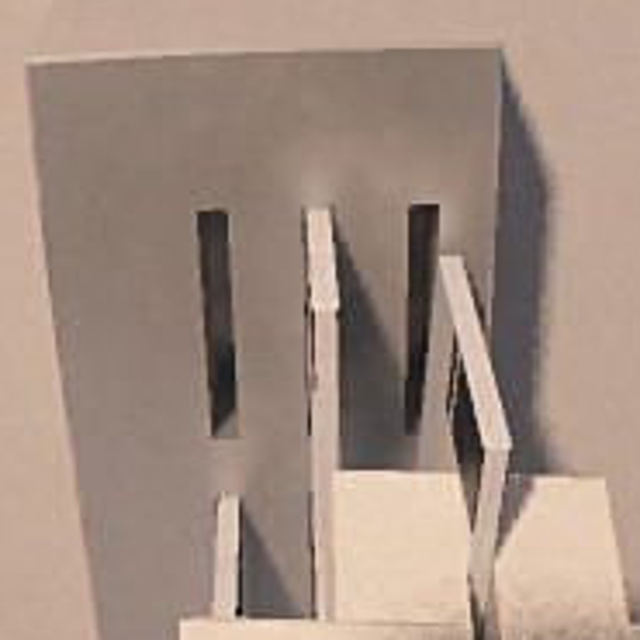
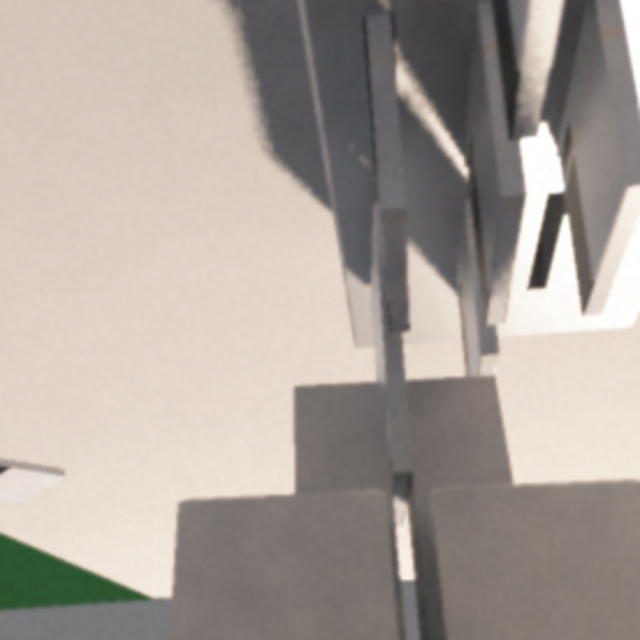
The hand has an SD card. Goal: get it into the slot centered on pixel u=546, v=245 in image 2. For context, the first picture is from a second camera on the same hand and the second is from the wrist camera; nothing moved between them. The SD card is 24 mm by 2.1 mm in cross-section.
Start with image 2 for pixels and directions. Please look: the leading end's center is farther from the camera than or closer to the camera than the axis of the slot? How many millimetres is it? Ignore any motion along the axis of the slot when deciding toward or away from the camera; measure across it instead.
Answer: 5.9 mm closer

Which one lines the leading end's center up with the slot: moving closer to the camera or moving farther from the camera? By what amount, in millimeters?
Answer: 5.9 mm farther
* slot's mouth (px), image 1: (218, 329)
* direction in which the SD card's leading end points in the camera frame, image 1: [0.00, -0.60, 0.80]
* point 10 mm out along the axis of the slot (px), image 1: (215, 383)
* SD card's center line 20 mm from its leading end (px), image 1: (460, 488)
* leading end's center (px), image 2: (380, 253)

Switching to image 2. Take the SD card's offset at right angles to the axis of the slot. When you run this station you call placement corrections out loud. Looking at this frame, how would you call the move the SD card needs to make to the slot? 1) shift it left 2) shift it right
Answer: 2

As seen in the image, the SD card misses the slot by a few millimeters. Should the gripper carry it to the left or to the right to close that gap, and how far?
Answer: To the right, 20.2 mm
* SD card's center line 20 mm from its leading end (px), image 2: (391, 403)

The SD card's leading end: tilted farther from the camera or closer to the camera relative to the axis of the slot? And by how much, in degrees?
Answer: 0.1° closer
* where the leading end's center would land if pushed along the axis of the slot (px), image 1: (435, 362)
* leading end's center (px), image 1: (437, 368)

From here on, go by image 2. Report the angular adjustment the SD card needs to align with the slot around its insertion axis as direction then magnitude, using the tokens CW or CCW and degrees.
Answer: CCW 3.6

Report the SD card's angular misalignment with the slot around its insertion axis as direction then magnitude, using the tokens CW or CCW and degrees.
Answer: CW 3.6
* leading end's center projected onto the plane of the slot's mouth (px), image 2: (379, 244)
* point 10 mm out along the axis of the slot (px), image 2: (556, 317)
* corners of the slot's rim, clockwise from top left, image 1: (196, 210), (227, 209), (239, 439), (211, 439)
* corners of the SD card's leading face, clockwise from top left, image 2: (373, 200), (392, 199), (386, 296), (370, 297)

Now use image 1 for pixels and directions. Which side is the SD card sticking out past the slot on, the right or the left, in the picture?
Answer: right

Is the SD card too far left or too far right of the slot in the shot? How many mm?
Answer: Right, 20.4 mm
